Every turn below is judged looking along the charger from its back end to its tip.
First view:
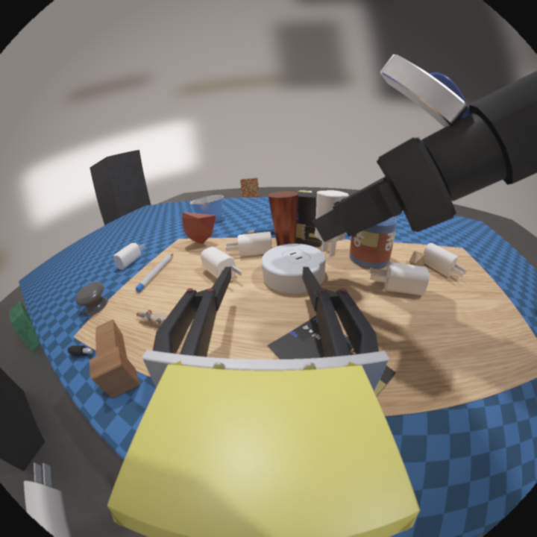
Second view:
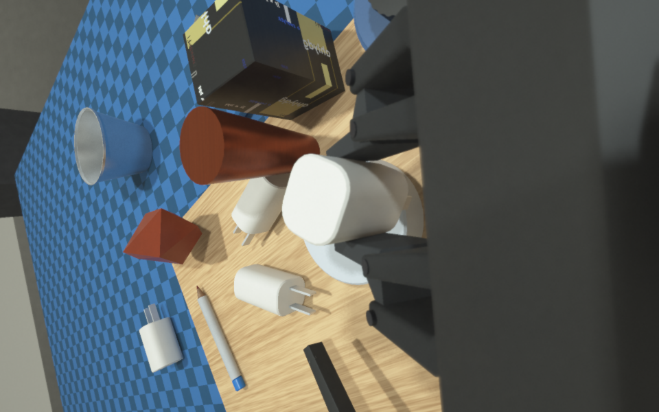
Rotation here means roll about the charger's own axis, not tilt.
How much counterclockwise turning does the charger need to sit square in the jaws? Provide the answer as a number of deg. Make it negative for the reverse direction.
+26
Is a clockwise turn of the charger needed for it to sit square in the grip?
no
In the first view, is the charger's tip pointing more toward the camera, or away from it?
away
